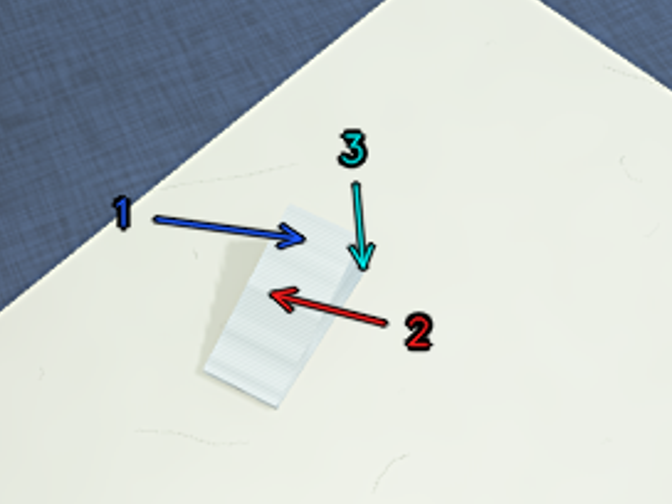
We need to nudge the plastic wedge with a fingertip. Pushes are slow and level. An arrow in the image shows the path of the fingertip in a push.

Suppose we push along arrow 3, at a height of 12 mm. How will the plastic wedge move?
It slides, and turns clockwise by about 25° (seen from above).
